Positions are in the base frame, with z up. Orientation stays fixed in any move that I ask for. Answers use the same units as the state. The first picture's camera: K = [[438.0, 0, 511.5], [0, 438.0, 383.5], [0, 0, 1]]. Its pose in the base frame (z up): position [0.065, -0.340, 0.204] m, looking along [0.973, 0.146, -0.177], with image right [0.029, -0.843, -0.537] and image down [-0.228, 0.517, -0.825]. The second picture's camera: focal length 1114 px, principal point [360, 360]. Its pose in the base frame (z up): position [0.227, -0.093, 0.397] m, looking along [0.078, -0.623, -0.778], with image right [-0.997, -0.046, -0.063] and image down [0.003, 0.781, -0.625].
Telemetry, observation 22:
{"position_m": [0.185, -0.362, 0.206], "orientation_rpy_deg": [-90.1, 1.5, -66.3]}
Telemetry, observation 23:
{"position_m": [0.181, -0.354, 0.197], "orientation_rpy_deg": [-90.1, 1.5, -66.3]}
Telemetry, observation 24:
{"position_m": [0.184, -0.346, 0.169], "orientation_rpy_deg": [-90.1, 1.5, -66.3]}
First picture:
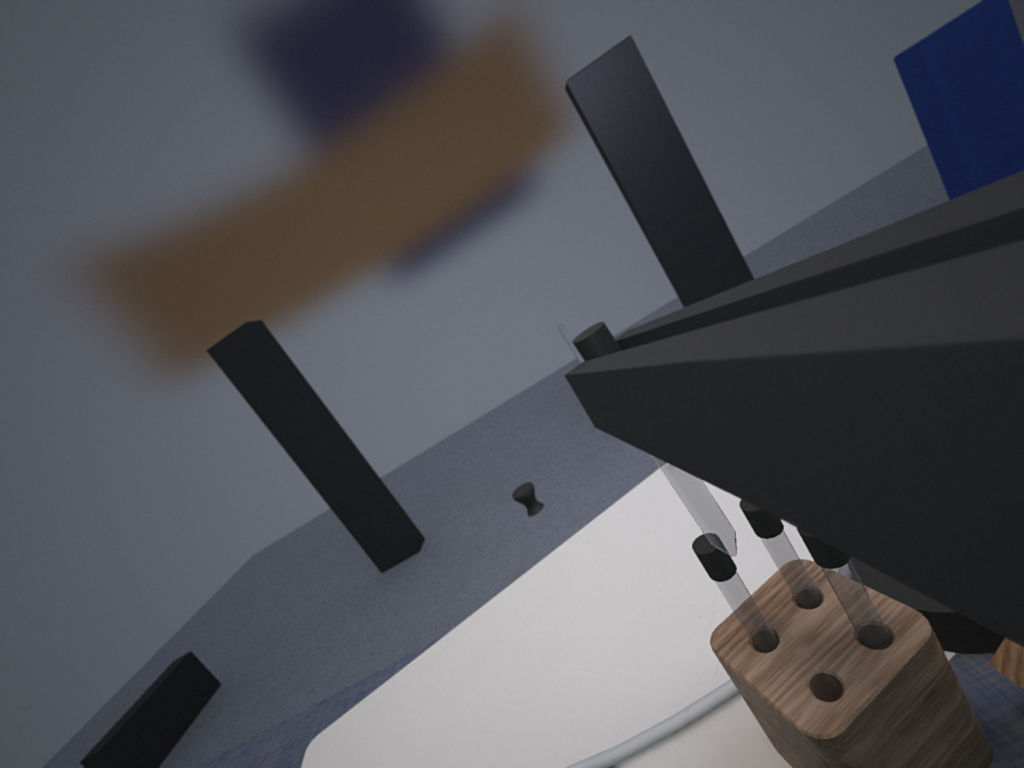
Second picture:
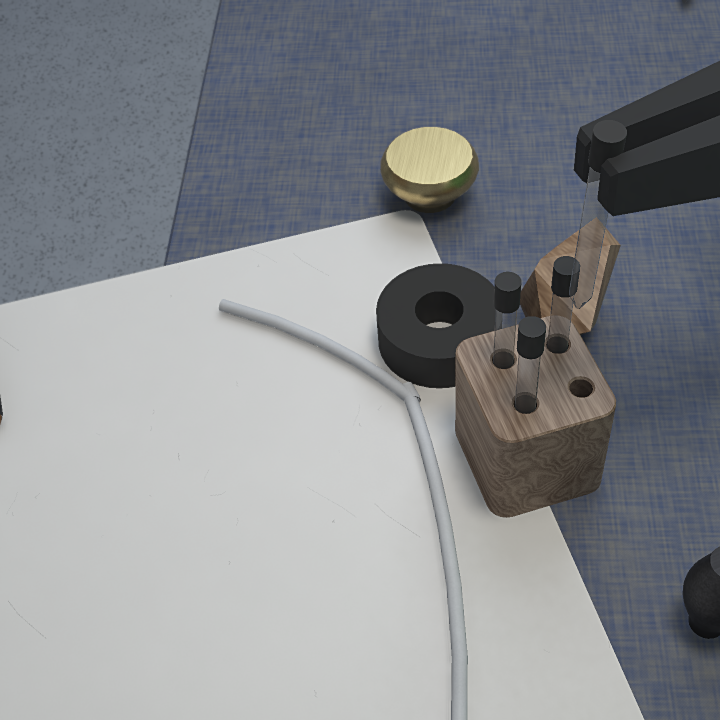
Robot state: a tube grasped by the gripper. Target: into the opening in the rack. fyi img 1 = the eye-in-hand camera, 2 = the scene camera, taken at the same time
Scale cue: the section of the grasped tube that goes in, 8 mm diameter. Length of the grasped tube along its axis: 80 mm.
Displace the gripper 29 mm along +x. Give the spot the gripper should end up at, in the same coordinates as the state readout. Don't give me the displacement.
[0.213, -0.346, 0.169]
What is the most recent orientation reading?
[-90.1, 1.5, -66.3]
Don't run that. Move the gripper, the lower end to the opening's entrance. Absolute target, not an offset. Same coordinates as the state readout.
[0.178, -0.349, 0.119]
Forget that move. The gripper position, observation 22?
[0.185, -0.362, 0.206]
